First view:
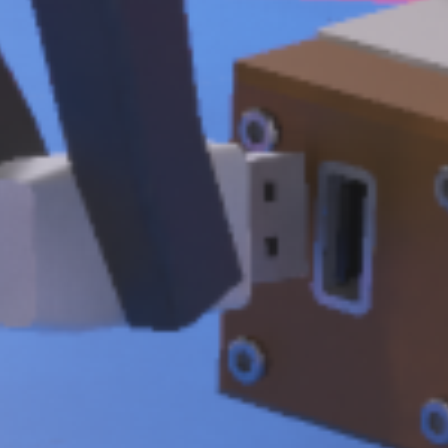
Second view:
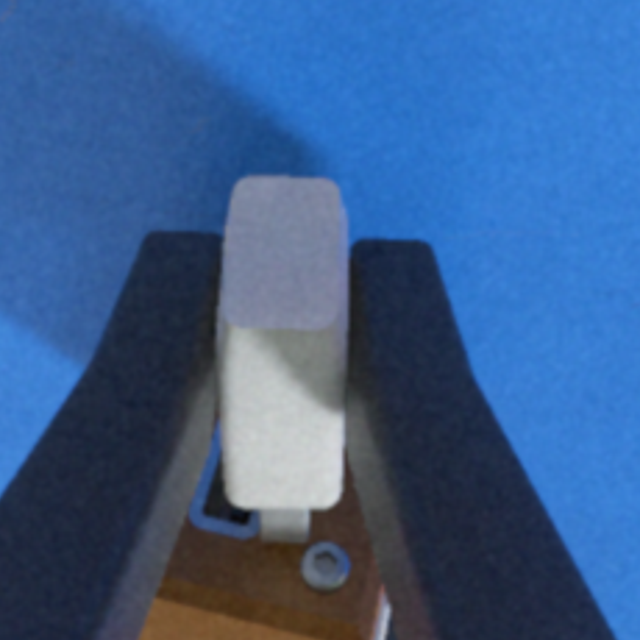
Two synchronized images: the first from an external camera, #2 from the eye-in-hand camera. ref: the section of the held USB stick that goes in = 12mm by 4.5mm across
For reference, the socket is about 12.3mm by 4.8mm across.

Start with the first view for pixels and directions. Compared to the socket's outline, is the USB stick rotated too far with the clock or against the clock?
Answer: against

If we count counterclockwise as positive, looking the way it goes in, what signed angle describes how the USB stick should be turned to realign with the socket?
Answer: -12.2°

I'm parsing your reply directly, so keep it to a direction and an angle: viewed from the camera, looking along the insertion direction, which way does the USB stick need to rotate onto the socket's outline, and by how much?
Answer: clockwise 12.2°

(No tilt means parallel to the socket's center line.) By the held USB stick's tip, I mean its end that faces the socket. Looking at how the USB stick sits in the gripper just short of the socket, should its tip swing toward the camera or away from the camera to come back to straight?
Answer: Its tip should swing 4.0° toward the camera.

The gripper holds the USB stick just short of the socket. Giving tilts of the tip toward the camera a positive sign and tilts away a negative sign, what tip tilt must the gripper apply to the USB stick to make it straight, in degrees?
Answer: +4.0°

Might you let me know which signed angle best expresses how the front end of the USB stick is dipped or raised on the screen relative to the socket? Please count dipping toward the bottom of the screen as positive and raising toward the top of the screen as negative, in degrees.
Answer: +6.7°

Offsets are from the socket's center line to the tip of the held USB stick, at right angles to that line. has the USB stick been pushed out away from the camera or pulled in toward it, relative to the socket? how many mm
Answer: pushed out away from the camera, 3.7 mm

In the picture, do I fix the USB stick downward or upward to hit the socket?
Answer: Fix it downward in the picture.

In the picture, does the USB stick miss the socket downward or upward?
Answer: It misses upward in the picture.

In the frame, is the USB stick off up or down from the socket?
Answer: up
